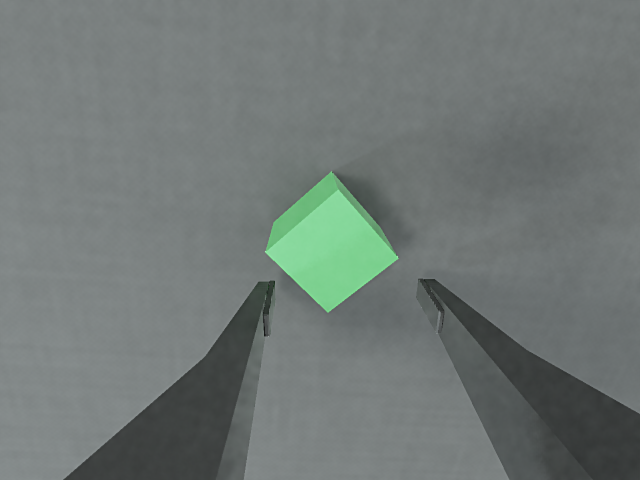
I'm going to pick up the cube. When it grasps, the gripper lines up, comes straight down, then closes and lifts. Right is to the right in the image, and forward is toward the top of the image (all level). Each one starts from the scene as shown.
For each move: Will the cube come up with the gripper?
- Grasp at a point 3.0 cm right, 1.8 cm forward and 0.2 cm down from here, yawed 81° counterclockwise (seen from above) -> No.
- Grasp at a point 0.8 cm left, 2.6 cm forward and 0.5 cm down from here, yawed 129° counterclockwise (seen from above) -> Yes.
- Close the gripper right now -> No.
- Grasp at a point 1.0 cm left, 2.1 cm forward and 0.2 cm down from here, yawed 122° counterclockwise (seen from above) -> Yes.
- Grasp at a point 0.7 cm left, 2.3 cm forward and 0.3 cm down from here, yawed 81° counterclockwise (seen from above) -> Yes.
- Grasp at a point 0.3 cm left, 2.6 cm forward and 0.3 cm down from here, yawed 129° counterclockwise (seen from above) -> Yes.
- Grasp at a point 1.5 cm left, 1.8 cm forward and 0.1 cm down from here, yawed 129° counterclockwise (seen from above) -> Yes.
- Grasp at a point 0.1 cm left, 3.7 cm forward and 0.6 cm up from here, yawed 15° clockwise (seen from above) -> No.
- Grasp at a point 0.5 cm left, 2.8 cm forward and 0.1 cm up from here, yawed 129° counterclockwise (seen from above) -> Yes.
